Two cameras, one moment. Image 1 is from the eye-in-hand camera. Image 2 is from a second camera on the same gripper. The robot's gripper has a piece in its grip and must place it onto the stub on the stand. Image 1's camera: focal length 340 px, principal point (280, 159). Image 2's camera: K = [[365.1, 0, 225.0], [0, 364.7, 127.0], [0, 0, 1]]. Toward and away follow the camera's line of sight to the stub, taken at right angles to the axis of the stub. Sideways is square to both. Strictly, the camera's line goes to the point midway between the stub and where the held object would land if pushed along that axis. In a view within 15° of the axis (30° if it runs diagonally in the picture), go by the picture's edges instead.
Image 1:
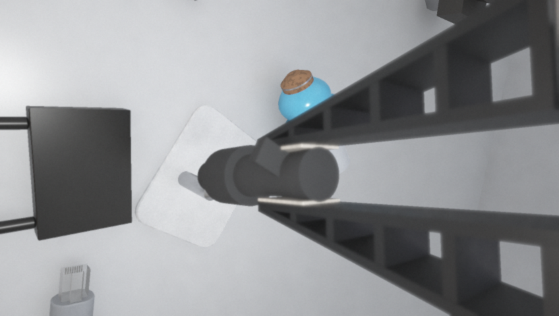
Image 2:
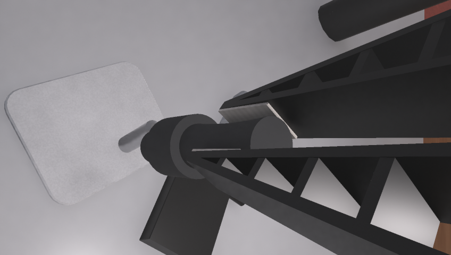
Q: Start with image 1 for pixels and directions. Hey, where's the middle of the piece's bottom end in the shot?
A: (211, 176)
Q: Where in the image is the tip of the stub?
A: (213, 193)
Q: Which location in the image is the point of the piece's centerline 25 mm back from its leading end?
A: (236, 175)
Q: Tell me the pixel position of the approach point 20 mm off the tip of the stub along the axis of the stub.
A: (235, 204)
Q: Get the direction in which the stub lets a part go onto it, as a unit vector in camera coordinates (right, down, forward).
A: [-0.66, -0.19, 0.72]
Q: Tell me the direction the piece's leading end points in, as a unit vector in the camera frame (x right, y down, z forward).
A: [-0.60, 0.05, 0.80]
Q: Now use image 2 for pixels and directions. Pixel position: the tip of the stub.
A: (155, 127)
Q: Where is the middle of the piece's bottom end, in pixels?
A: (155, 146)
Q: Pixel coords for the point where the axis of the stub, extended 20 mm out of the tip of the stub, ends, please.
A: (178, 114)
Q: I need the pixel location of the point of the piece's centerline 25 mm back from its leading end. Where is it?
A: (182, 146)
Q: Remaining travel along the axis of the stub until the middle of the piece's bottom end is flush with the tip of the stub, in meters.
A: 0.0026 m
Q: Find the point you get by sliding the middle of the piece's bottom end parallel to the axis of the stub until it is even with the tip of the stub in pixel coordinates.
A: (152, 148)
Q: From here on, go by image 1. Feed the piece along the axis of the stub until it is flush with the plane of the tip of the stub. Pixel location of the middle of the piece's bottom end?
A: (208, 174)
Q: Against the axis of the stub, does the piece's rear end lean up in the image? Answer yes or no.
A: Yes
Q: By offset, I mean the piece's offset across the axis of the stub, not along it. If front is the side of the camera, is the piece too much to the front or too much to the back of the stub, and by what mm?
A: Too much to the front, 7.7 mm.
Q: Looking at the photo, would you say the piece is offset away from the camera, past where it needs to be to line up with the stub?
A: No
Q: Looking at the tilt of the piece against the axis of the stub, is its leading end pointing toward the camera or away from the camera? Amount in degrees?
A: 11 degrees away
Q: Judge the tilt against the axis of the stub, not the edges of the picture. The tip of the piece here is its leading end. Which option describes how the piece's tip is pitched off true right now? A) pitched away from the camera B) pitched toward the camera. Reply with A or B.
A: A
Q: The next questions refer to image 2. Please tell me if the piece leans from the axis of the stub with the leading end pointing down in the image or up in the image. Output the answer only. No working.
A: Up
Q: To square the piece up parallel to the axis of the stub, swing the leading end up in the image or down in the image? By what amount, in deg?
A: 11 degrees down
